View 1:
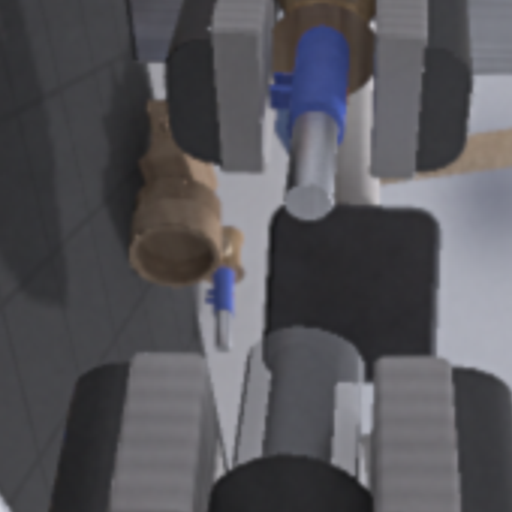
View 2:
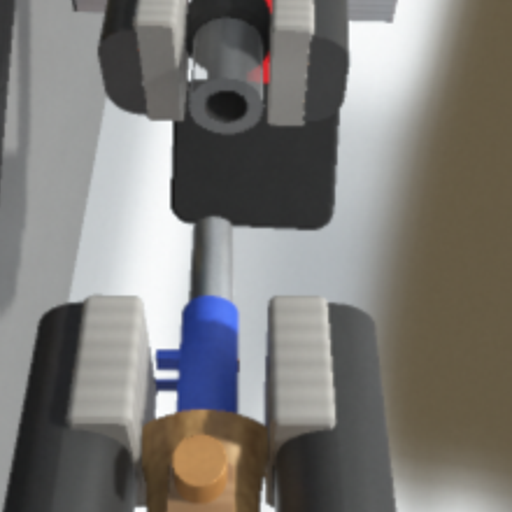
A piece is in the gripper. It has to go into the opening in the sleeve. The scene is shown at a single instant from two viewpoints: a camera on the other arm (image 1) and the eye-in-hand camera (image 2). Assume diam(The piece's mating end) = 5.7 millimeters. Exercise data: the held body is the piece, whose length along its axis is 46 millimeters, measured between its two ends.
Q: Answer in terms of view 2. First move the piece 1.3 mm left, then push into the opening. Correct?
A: No. That move goes the wrong way. Shift the piece 1.3 mm right. Then slide it straight in.

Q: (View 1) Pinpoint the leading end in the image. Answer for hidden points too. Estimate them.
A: (308, 202)

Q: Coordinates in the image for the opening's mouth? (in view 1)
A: (304, 366)

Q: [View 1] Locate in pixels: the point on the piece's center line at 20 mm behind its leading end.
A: (318, 99)

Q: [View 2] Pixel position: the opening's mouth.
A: (226, 106)

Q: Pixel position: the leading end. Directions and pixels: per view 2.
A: (213, 229)

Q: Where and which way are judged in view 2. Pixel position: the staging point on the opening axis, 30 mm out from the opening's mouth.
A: (222, 262)

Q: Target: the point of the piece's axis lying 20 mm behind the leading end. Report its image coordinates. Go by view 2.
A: (208, 358)

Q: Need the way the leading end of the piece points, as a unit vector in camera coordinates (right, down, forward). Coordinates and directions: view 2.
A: [-0.01, -0.76, 0.65]

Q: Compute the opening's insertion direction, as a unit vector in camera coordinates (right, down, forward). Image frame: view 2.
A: [-0.01, -0.76, 0.65]

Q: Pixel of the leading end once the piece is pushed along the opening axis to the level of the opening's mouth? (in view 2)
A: (217, 107)

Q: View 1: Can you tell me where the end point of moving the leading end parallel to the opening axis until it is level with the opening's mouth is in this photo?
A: (291, 366)
